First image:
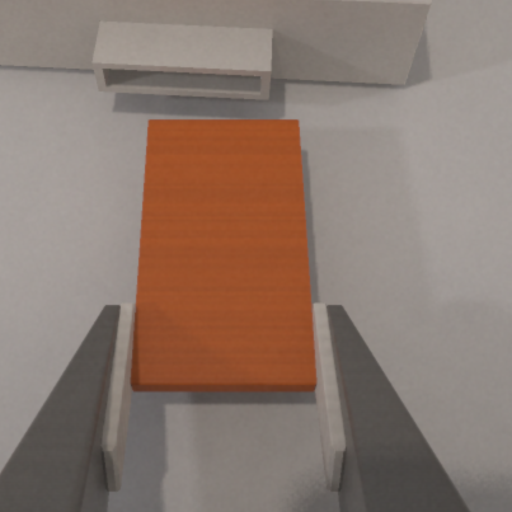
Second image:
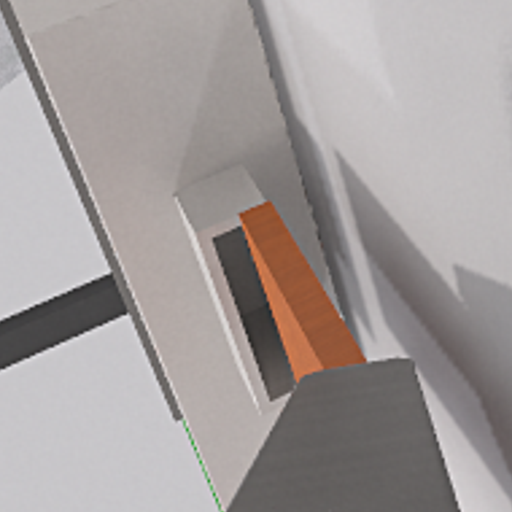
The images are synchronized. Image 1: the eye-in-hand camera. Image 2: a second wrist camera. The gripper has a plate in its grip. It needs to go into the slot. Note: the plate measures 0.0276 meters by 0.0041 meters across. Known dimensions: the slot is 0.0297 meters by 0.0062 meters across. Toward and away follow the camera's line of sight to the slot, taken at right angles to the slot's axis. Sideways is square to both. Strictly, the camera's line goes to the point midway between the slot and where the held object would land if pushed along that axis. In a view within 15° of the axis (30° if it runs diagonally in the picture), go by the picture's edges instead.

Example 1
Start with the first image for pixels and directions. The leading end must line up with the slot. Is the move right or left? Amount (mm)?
left, 8.4 mm
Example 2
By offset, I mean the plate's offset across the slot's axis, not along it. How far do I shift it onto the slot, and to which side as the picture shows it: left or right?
8.4 mm to the left
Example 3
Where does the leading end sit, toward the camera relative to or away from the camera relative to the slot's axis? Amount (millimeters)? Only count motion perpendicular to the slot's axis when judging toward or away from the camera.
away, 1.6 mm
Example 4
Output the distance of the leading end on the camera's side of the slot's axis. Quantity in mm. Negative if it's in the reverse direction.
-1.6
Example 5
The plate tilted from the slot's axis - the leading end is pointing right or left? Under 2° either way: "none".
left
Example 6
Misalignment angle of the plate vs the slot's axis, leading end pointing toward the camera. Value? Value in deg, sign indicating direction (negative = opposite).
-1.7
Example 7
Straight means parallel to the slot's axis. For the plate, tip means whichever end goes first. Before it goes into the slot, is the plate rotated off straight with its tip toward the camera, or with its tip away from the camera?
It's rotated with its tip away from the camera.
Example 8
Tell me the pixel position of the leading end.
[223, 125]
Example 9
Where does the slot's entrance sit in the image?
[182, 81]
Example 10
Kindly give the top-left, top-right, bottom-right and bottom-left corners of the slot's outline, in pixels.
[102, 68], [261, 76], [260, 94], [106, 87]
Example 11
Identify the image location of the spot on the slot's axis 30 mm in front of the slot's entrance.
[166, 229]
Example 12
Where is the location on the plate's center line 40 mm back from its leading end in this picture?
[223, 342]
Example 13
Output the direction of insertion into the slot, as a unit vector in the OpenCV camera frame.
[0.06, -0.81, 0.58]
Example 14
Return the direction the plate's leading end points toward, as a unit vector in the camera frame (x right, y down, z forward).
[0.00, -0.79, 0.61]
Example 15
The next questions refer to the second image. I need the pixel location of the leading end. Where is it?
[284, 295]
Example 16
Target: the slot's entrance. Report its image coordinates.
[264, 314]
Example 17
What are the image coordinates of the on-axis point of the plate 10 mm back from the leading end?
[309, 341]
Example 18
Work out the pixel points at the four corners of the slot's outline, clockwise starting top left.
[211, 238], [257, 218], [311, 382], [270, 402]
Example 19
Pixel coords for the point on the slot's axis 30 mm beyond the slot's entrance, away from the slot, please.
[350, 471]
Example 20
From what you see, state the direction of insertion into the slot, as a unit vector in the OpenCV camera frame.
[-0.41, -0.44, 0.80]
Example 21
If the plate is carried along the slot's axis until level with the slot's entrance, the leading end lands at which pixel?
[263, 260]
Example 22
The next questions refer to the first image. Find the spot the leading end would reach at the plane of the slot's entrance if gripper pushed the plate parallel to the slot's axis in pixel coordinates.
[226, 90]
